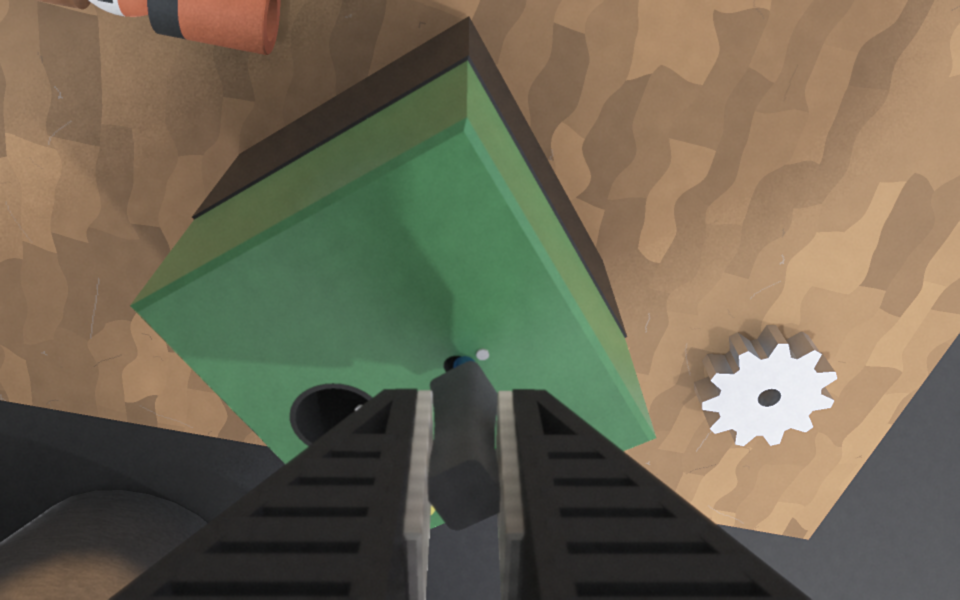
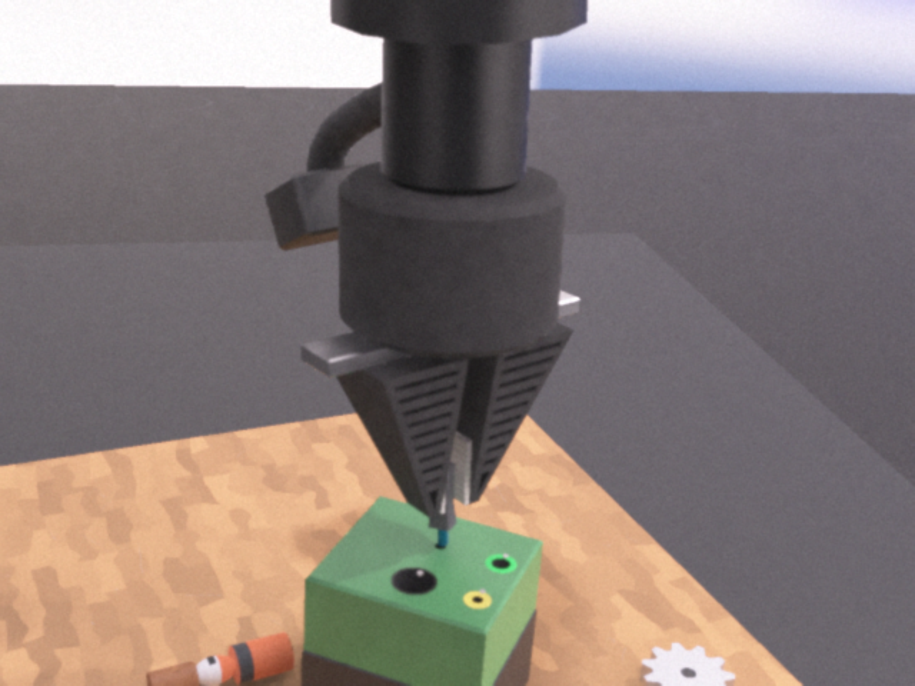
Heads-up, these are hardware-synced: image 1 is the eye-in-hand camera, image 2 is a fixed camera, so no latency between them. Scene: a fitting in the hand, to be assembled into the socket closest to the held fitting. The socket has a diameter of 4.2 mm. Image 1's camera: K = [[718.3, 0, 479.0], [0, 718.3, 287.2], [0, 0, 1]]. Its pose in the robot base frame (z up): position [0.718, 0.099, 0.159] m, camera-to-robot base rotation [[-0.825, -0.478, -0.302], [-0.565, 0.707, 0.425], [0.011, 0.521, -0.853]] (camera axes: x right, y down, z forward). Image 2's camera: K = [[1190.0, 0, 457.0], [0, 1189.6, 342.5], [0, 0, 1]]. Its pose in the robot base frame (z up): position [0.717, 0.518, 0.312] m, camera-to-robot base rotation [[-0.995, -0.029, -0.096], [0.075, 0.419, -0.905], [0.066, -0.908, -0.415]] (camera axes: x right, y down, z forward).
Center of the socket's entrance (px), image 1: (456, 365)
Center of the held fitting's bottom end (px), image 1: (465, 365)
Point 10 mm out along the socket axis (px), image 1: (455, 406)
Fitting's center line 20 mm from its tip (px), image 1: (464, 440)
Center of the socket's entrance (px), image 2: (440, 546)
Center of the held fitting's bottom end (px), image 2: (442, 544)
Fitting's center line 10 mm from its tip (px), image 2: (442, 519)
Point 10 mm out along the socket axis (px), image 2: (441, 522)
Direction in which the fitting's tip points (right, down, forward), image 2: [0.01, 0.95, 0.32]
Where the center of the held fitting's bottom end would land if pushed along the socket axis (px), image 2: (442, 544)
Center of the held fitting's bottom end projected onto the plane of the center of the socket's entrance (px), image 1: (465, 364)
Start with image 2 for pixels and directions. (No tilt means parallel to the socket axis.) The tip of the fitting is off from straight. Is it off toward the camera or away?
toward
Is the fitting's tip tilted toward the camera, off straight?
Yes.
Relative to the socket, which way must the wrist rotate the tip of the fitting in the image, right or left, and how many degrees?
Left, 5 degrees
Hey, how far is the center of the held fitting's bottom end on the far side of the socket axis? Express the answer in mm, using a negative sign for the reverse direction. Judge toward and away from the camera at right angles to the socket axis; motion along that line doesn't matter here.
1
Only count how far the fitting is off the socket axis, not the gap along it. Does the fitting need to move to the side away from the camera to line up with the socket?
No
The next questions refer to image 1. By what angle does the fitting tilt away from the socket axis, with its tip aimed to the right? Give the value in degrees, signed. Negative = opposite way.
0
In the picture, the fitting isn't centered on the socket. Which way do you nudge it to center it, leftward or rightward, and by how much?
Leftward, 1 mm
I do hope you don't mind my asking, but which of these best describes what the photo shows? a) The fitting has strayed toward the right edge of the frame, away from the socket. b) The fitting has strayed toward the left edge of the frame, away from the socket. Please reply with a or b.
a
